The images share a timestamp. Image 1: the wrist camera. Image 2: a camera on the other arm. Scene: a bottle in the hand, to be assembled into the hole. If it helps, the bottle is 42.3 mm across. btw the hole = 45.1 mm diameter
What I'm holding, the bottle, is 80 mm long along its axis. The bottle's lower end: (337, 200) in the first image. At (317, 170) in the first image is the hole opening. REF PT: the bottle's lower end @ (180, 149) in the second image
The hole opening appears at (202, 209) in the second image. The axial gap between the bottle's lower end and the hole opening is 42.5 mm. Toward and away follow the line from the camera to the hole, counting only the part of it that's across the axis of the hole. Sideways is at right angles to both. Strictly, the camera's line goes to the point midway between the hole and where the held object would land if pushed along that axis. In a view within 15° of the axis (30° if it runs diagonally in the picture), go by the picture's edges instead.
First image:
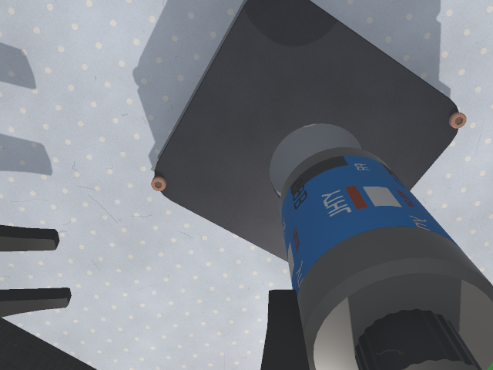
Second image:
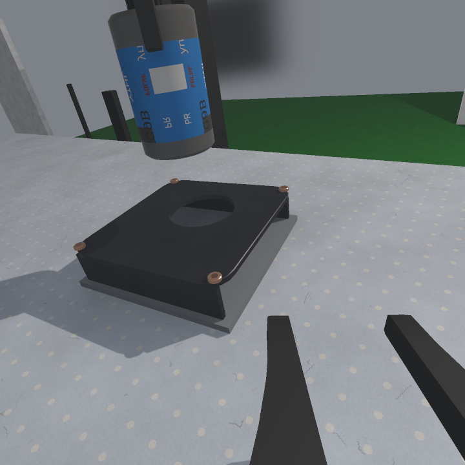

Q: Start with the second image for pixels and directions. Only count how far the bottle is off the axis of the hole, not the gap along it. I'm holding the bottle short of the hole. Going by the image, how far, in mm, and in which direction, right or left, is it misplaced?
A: 5.1 mm, left
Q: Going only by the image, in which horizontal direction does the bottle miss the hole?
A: Leftward
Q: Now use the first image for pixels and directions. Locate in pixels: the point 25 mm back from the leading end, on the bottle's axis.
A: (354, 237)
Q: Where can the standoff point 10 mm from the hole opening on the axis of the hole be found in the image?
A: (321, 178)
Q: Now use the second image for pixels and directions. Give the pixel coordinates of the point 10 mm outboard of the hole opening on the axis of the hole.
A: (199, 196)
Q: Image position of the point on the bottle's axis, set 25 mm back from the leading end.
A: (171, 105)
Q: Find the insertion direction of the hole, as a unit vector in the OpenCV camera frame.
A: [0.14, 0.84, 0.53]
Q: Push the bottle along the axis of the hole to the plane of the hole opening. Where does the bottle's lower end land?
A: (194, 210)
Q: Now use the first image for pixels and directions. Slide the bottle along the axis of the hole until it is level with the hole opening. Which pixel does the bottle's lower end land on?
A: (318, 160)
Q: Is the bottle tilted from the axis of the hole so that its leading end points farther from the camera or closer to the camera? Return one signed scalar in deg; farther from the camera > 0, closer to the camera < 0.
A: -1
